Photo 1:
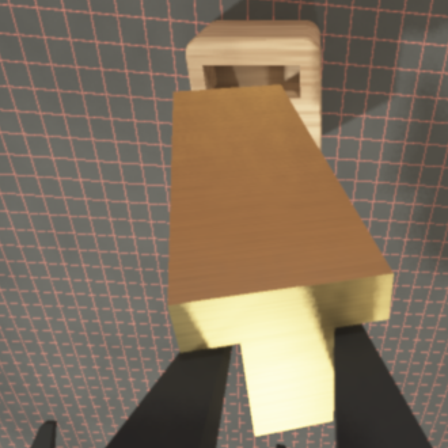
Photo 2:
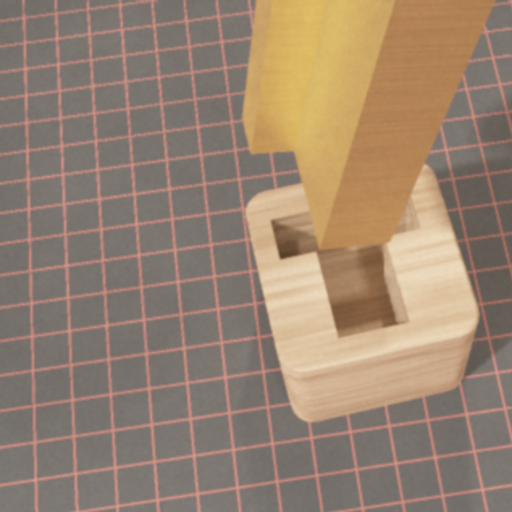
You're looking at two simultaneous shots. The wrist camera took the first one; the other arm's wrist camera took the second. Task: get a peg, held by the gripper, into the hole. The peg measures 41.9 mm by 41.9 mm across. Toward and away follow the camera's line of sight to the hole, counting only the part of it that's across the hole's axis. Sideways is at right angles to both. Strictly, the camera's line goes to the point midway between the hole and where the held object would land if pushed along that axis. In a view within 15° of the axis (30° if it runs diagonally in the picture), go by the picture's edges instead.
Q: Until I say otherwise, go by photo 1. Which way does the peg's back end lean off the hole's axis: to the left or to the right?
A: Right
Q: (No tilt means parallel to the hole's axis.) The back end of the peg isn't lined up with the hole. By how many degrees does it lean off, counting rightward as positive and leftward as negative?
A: +11.9°
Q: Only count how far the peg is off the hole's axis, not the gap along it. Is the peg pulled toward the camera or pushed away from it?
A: pulled
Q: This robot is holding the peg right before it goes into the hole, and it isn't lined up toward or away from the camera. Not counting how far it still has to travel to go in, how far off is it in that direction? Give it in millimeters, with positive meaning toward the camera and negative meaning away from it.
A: +1.0 mm
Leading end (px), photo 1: (234, 140)
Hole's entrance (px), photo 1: (255, 115)
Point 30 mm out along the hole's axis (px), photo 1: (248, 136)
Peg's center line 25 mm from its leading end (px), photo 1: (240, 164)
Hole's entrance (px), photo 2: (356, 265)
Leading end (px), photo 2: (336, 177)
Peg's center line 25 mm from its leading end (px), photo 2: (355, 112)
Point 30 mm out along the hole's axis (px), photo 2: (354, 212)
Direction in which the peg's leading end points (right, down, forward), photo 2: [-0.20, 0.38, 0.90]
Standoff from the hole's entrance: 43.3 mm
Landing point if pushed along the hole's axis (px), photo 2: (341, 260)
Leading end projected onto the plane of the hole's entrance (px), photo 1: (246, 108)
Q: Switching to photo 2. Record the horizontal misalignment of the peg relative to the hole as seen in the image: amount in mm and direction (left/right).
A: 4.4 mm left
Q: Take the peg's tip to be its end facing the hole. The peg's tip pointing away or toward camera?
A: toward
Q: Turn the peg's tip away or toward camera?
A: away
